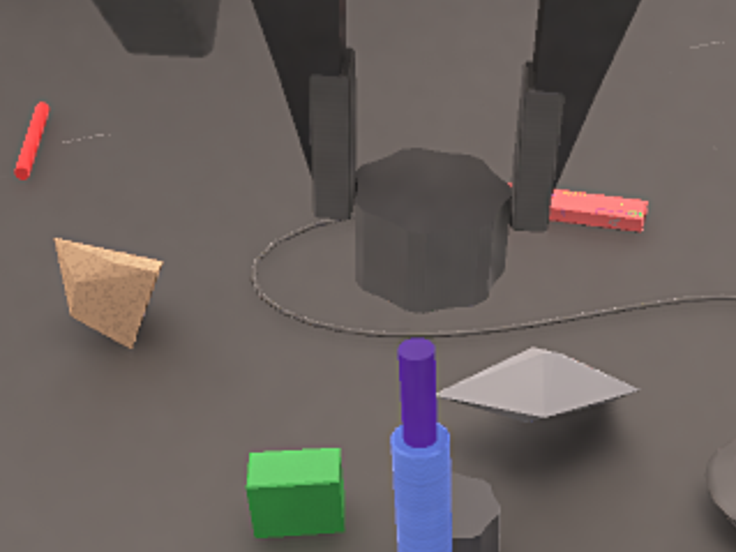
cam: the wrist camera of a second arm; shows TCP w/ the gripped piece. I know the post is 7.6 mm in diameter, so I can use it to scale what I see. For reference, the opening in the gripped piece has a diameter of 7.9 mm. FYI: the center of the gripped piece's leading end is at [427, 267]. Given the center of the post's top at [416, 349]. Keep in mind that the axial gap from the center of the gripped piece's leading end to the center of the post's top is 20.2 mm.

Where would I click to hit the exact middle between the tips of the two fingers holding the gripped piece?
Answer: [432, 209]
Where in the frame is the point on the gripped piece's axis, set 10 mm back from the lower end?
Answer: [430, 224]
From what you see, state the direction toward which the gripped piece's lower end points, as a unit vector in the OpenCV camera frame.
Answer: [-0.09, 0.75, 0.66]
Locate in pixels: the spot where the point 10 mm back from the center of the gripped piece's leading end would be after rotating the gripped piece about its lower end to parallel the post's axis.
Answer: [426, 222]
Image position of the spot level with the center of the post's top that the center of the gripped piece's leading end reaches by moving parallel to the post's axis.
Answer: [430, 350]
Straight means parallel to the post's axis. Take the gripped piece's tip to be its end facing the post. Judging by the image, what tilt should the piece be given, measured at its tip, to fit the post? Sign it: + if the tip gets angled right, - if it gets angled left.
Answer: 4°
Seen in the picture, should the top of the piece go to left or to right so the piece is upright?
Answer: left
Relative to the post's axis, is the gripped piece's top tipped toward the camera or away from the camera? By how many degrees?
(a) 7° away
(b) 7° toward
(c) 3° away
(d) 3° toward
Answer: d
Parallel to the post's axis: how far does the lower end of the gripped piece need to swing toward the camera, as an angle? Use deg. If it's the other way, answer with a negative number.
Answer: 3
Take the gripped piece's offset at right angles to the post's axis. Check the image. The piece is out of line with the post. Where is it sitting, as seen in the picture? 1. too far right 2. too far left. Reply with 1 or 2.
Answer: 1
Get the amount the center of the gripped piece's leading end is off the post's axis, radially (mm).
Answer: 3.0
